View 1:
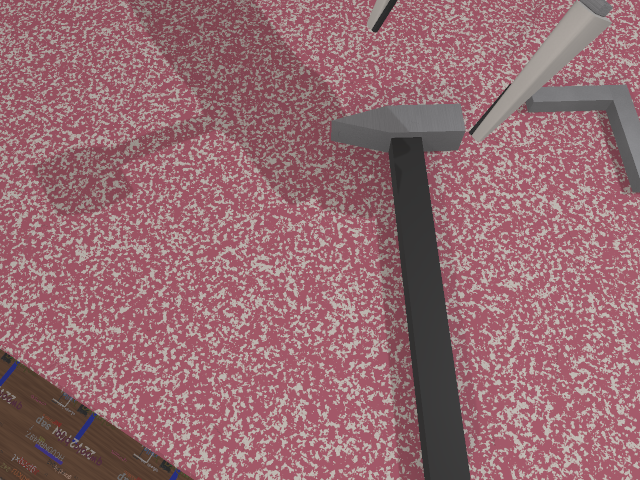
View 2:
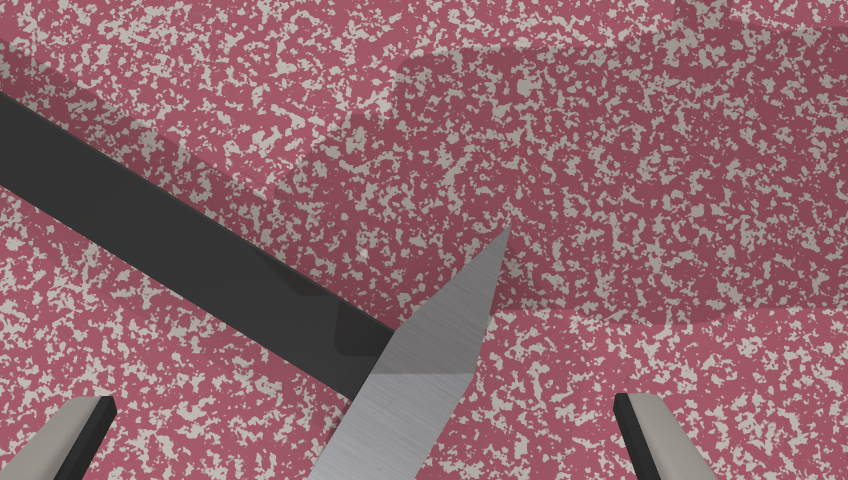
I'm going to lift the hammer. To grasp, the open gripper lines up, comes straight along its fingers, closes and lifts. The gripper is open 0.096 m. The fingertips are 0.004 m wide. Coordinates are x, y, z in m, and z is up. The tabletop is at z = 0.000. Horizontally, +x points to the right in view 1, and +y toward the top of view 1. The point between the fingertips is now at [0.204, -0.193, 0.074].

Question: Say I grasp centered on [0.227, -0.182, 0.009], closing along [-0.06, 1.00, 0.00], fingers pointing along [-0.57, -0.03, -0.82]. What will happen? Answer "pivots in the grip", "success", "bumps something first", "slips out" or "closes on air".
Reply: success
